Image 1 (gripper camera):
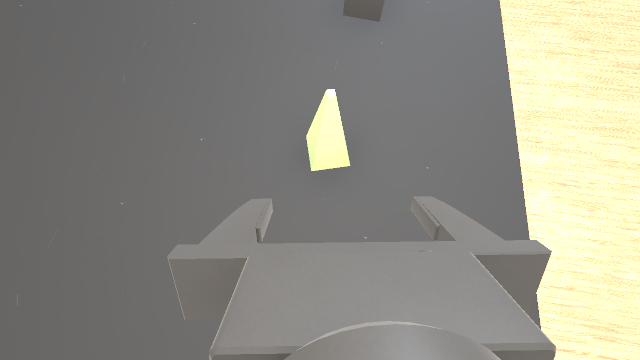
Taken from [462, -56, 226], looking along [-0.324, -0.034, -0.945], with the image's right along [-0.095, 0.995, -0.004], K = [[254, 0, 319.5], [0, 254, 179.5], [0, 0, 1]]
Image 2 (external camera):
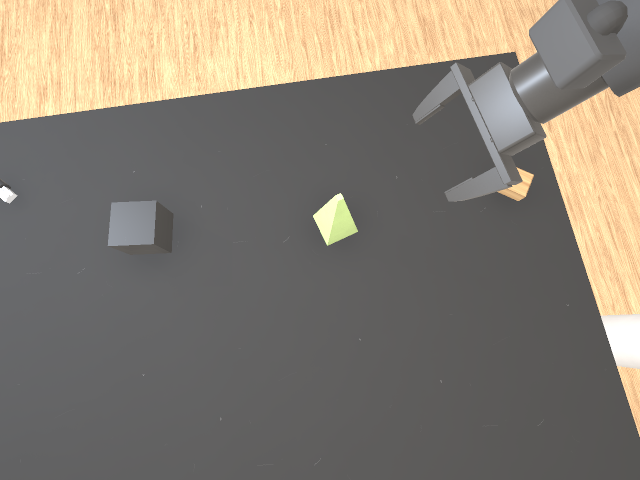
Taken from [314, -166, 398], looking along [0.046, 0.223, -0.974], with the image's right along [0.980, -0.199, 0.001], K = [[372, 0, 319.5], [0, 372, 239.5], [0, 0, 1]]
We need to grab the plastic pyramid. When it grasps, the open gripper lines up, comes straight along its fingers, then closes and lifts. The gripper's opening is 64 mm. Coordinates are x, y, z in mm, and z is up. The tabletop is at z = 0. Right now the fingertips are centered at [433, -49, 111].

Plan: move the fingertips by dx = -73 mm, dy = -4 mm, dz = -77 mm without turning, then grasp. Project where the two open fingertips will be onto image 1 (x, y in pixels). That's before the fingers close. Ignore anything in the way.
[297, 141] and [373, 140]

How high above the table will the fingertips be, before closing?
34 mm

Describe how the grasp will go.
It's held firmly, and lifts cleanly.

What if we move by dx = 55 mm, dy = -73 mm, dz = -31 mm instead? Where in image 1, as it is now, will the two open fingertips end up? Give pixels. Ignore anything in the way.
[127, 309] and [250, 307]

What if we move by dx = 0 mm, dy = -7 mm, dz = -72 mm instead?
[280, 226] and [368, 225]

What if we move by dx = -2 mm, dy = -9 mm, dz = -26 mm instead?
[265, 211] and [378, 209]

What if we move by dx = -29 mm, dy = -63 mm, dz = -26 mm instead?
[185, 159] and [290, 158]

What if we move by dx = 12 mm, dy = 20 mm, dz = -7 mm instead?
[313, 236] and [449, 234]

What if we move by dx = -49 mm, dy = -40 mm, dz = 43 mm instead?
[165, 37] and [338, 35]

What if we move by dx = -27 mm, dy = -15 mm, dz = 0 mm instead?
[250, 148] and [378, 146]
